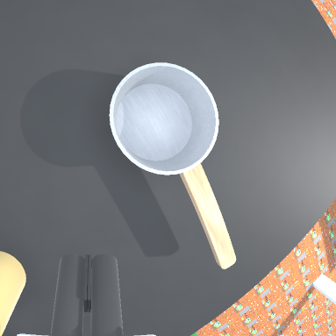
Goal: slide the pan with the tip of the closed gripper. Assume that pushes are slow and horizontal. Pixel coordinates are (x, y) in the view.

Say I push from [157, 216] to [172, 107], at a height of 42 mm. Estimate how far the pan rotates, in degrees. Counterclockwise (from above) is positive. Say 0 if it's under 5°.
0
